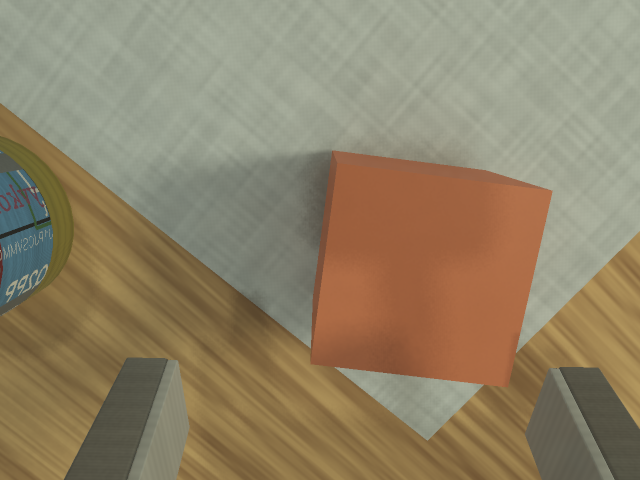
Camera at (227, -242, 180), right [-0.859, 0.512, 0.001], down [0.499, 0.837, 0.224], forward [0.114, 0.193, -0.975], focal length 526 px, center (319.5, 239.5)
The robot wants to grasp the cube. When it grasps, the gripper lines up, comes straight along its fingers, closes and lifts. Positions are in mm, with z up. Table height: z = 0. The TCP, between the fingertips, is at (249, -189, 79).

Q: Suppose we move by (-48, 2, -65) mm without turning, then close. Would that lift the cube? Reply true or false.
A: false

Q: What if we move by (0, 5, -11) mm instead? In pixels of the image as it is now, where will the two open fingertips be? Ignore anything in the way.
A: (209, 388) and (526, 395)

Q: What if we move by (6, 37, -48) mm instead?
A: (272, 415) and (508, 420)

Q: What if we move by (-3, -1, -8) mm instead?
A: (203, 365) and (533, 373)
